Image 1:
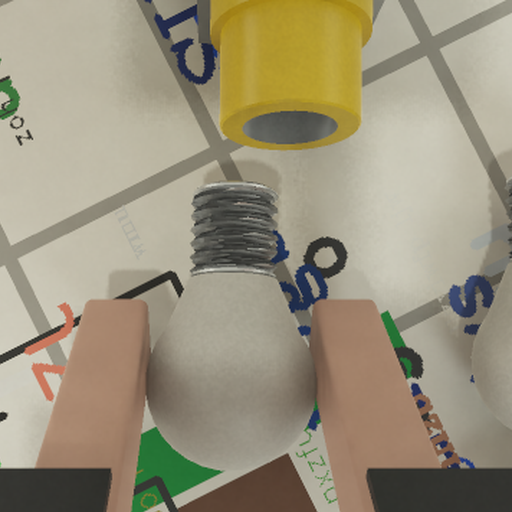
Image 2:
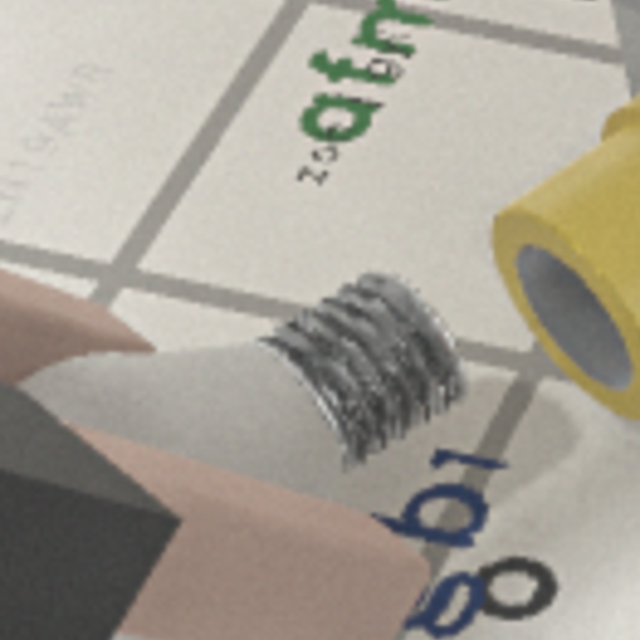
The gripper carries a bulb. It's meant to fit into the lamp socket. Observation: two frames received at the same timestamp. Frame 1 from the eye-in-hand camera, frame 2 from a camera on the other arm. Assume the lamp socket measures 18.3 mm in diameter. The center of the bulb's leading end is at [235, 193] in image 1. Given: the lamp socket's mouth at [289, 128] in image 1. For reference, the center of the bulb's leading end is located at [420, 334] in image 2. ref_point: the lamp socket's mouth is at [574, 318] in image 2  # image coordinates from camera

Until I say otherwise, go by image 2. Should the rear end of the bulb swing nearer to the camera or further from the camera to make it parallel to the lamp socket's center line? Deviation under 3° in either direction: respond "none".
none
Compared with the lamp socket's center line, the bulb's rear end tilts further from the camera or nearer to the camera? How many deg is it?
Nearer, 1°
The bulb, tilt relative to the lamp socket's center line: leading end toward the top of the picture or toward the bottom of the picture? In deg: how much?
Down, 2°
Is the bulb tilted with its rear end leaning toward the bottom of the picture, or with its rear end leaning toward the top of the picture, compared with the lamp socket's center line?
Up
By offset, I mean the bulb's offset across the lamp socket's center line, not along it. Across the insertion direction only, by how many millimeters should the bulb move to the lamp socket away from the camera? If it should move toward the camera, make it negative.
-7.1 mm
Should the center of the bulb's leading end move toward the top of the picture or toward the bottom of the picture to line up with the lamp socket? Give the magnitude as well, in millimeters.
Down, 7.7 mm
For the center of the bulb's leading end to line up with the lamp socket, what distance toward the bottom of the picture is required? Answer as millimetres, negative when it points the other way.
7.7
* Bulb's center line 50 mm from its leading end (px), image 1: [229, 455]
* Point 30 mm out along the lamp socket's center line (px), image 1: [288, 283]
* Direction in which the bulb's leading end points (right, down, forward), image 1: [0.02, -1.00, 0.08]
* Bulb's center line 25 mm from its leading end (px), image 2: [227, 453]
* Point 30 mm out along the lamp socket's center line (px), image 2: [354, 471]
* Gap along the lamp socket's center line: 12.6 mm
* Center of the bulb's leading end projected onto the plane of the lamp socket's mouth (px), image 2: [511, 272]
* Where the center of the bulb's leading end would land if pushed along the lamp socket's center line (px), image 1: [235, 128]
